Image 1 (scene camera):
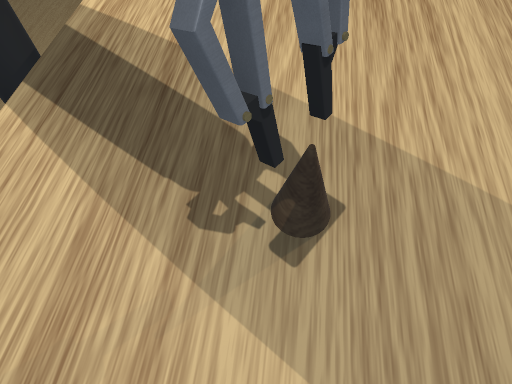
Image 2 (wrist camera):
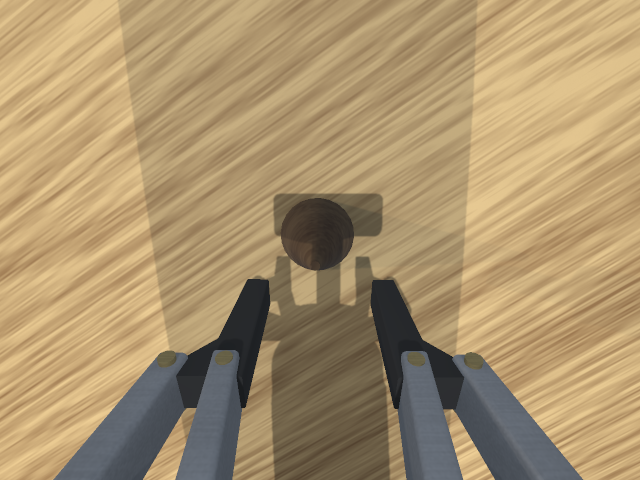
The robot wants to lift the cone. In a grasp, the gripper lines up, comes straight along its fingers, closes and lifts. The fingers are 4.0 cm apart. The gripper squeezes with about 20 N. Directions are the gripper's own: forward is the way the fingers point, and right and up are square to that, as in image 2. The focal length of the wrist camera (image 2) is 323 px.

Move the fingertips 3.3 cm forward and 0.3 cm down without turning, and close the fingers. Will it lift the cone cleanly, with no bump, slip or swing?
Yes

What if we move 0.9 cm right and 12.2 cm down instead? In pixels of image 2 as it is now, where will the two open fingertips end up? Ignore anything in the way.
(299, 476) and (371, 476)

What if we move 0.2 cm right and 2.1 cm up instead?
(270, 245) and (379, 246)
